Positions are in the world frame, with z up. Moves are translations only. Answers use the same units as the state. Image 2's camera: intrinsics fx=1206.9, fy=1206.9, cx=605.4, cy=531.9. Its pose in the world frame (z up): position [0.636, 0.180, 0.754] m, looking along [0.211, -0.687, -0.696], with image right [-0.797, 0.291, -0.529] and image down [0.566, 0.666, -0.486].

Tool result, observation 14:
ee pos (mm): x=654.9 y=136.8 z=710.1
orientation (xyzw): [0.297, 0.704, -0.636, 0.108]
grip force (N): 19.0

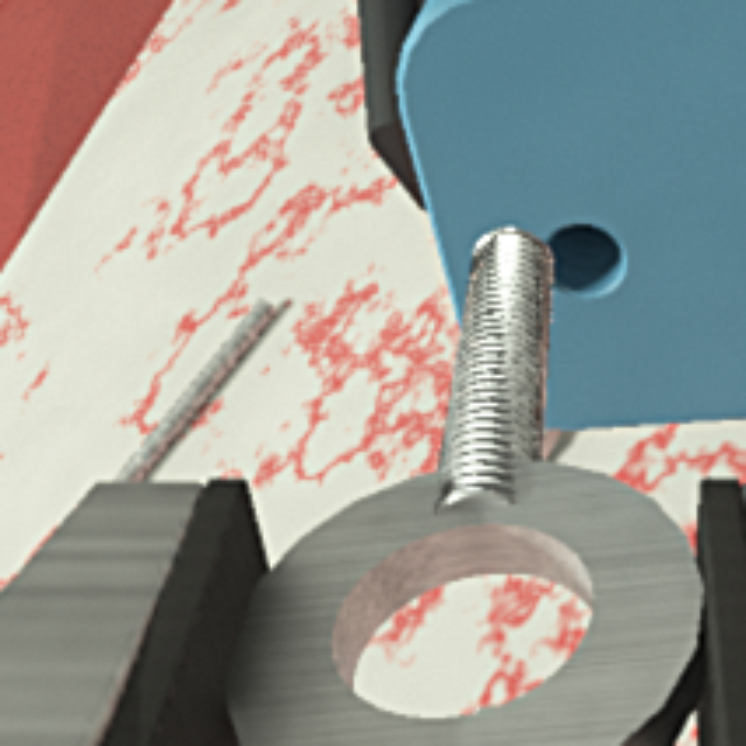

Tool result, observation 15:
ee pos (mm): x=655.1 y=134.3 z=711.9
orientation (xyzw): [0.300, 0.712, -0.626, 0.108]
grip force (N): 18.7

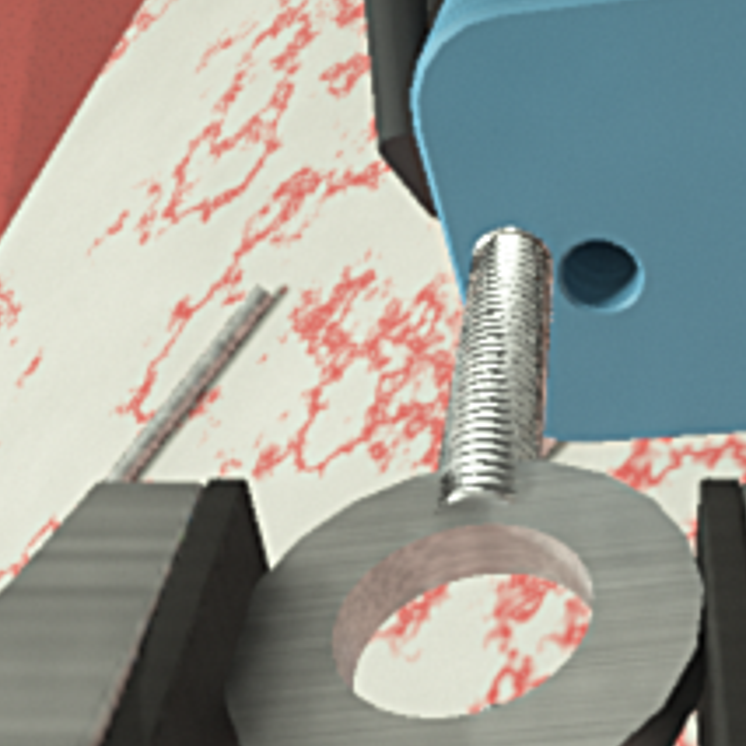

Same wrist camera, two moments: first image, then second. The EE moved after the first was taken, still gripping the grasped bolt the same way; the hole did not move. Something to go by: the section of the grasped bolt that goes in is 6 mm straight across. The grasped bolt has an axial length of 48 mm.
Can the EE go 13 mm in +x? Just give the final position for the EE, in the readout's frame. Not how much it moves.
x=668.1 y=134.3 z=711.9

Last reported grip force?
18.7 N
